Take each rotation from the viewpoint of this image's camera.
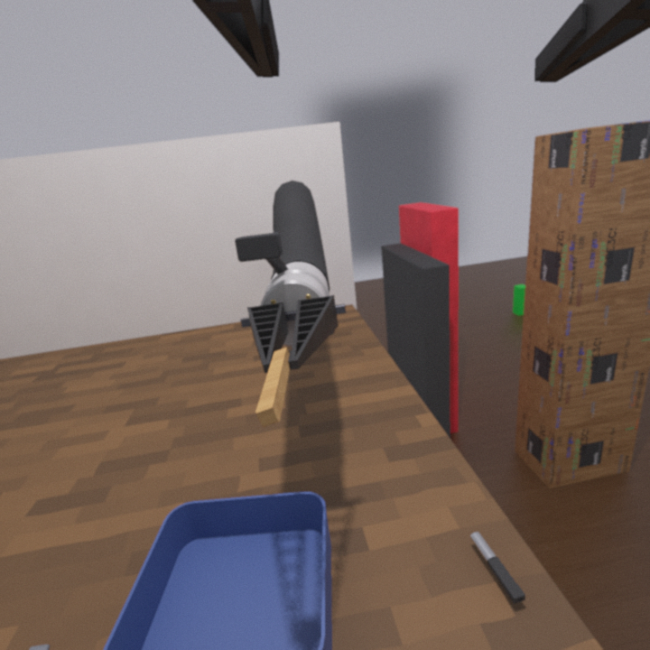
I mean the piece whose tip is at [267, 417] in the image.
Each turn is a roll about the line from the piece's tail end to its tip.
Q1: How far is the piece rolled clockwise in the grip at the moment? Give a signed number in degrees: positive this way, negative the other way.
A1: -12.9

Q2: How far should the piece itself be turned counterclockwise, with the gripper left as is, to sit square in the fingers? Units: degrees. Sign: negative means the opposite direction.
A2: -12.9
